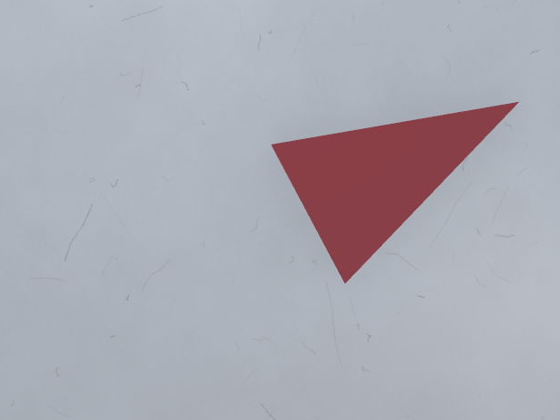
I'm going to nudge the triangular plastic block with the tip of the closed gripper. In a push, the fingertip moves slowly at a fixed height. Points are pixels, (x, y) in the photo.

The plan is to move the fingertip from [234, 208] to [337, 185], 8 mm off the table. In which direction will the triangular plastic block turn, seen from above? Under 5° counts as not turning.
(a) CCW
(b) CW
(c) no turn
c
